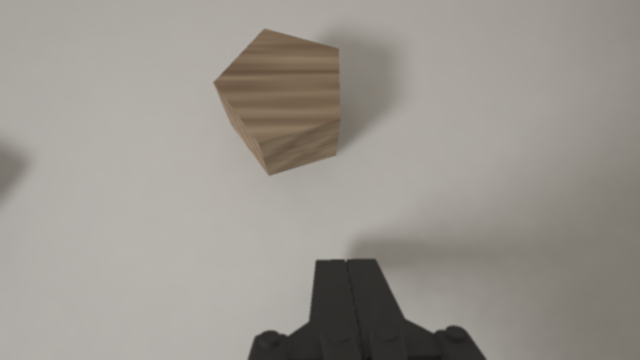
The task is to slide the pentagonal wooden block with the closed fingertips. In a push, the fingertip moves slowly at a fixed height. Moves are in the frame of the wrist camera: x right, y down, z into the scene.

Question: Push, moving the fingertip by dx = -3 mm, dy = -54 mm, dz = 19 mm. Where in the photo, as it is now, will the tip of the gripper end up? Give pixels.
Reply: (335, 117)

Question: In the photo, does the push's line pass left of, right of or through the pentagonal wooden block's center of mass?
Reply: Right of it

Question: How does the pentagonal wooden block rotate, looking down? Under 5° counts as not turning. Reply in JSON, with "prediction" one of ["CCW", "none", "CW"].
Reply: {"prediction": "CCW"}

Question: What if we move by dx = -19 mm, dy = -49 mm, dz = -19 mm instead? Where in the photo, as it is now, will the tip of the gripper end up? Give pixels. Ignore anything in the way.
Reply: (284, 116)

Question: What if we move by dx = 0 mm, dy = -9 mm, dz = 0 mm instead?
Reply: (345, 246)
